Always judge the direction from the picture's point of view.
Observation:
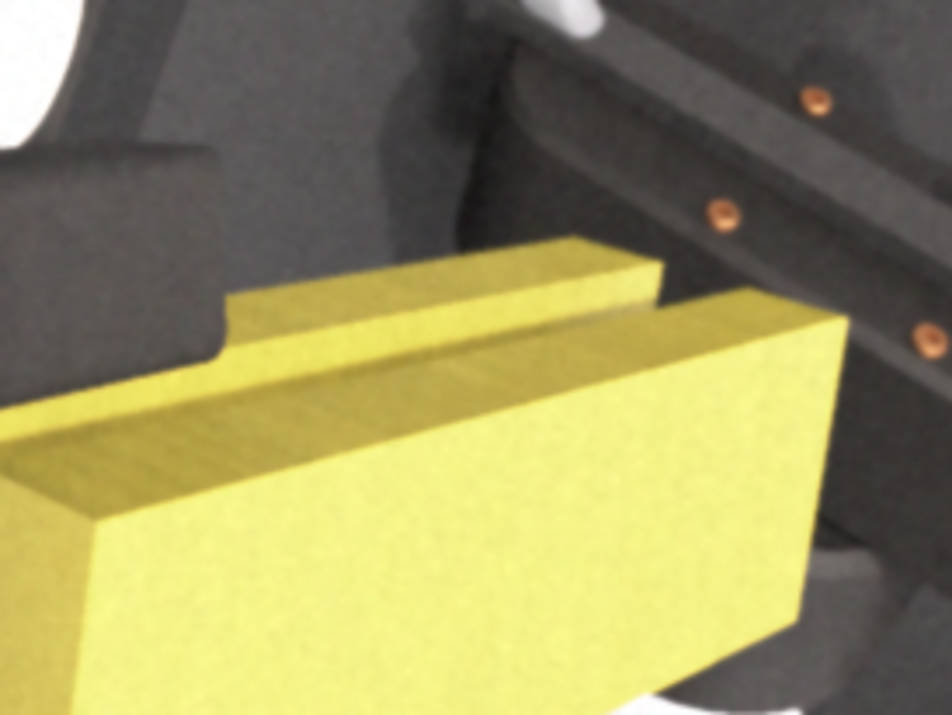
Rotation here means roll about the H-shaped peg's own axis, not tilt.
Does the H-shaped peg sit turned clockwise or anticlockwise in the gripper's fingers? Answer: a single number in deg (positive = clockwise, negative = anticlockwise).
10
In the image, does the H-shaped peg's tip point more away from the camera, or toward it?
Away
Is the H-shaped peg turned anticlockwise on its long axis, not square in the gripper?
No
